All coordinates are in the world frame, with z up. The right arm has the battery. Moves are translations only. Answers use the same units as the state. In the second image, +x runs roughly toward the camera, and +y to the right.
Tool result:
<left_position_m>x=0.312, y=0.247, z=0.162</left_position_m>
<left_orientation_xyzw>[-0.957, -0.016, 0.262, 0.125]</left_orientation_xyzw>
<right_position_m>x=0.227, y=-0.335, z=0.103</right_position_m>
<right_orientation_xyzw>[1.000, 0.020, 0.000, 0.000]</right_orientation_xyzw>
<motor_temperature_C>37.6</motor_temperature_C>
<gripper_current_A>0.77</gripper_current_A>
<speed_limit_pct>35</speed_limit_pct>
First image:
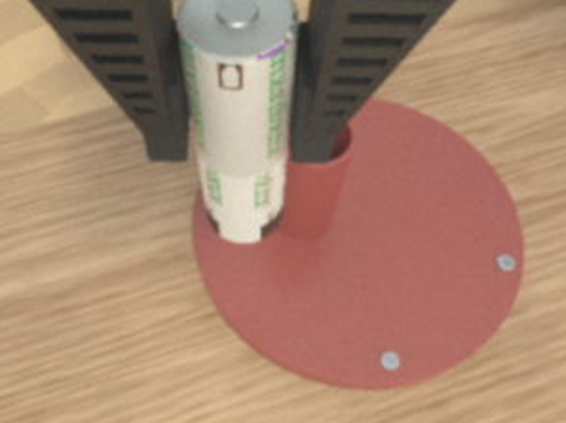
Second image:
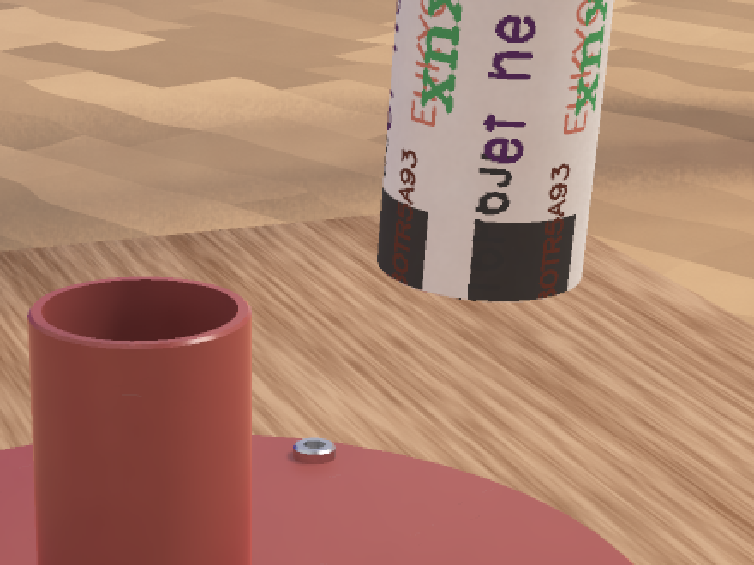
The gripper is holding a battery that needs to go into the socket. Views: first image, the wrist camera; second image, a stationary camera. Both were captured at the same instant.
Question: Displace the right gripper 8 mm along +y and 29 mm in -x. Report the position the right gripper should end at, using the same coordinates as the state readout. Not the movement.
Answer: x=0.198, y=-0.327, z=0.103
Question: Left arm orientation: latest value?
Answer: [-0.957, -0.016, 0.262, 0.125]
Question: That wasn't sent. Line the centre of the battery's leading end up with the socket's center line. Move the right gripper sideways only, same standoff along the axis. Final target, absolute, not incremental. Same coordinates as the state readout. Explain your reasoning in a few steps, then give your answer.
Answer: Now at x=0.227, y=-0.335, z=0.103
Move by x=-0.022, y=-0.037, z=0.000
x: 0.227 - 0.022 = 0.205
y: -0.335 - 0.037 = -0.372
z: 0.103 + 0.000 = 0.103
Answer: x=0.205, y=-0.372, z=0.103
